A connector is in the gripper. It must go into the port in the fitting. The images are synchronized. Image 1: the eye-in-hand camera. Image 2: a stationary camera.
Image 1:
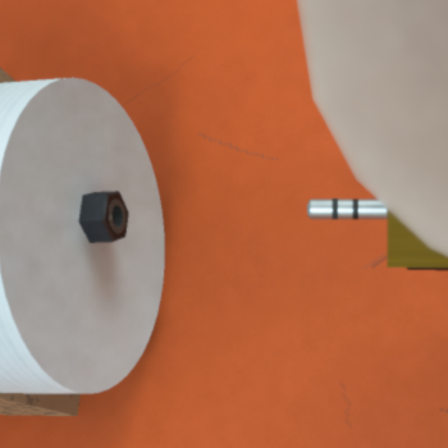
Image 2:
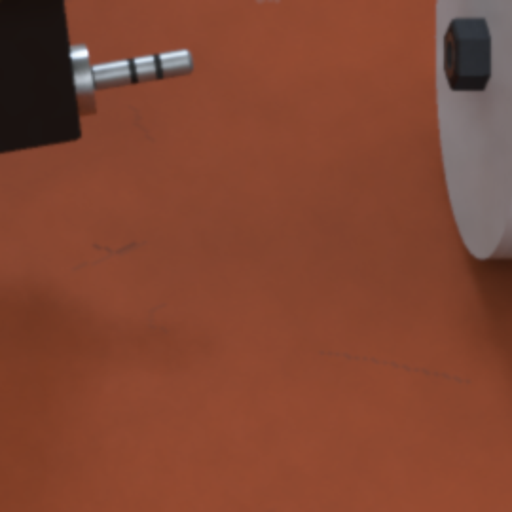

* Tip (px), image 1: [308, 209]
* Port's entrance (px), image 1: [117, 216]
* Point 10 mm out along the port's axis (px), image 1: [169, 214]
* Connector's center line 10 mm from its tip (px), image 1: [366, 209]
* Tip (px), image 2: [191, 61]
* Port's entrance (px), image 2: [450, 55]
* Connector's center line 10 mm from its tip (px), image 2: [119, 73]
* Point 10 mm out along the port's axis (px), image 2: [377, 56]
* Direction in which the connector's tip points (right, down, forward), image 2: [0.99, -0.17, -0.02]
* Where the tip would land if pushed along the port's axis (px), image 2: [450, 54]
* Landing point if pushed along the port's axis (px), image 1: [117, 216]
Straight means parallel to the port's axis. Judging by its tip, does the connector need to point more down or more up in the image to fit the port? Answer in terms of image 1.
down
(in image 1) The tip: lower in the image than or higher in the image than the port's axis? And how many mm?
0 mm
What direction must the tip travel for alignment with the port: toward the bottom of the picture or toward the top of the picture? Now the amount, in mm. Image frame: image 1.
0 mm
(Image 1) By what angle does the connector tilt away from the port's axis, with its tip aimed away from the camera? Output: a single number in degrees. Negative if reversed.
-9.1
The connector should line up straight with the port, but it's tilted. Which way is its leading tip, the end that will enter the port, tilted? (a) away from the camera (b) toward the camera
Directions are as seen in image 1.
b
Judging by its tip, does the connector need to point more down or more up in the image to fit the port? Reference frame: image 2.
down
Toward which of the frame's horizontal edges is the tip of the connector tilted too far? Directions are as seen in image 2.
Toward the top edge
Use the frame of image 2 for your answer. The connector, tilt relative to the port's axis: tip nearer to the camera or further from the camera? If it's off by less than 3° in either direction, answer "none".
Nearer
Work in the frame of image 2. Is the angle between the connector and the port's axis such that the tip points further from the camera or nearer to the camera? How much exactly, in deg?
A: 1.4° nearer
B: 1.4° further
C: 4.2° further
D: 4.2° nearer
D
